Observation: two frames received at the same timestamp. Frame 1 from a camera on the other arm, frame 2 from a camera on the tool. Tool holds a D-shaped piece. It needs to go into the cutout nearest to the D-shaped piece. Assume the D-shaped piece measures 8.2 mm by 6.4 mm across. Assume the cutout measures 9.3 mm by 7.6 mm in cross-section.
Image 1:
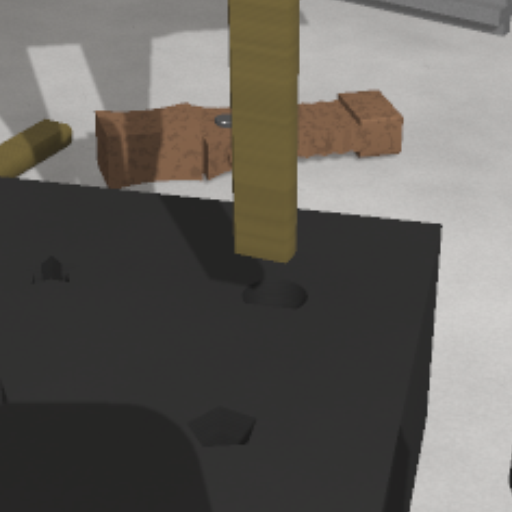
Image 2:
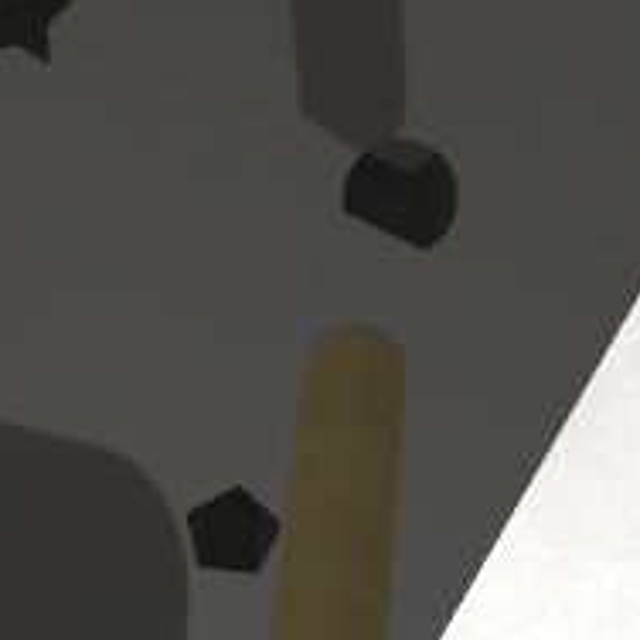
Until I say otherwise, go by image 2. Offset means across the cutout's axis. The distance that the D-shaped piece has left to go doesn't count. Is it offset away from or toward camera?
Away
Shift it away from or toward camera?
Toward
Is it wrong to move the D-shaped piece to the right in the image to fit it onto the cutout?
No
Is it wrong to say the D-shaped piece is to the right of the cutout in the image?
Yes
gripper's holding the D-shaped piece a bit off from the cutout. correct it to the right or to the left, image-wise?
to the right
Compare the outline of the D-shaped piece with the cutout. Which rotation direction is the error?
Clockwise
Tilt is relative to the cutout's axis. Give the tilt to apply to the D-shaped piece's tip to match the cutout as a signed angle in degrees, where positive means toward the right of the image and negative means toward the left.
-6°
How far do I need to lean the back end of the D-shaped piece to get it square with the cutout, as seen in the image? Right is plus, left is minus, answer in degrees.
6°
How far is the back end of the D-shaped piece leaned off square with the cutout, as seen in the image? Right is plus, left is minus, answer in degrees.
-6°
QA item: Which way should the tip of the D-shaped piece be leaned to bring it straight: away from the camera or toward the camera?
The tip should be leaned 13° away from the camera.
